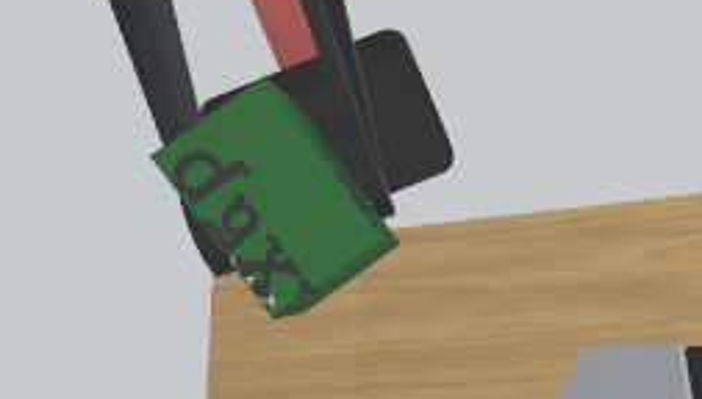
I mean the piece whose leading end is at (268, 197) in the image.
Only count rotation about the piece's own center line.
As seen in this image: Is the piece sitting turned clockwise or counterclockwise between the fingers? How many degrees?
15.8 degrees counterclockwise

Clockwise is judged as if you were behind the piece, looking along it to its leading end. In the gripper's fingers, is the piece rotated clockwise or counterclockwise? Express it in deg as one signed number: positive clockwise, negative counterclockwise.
15.8

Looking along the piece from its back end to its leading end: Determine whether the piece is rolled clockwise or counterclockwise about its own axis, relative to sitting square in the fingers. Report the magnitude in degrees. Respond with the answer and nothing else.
15.8 degrees clockwise
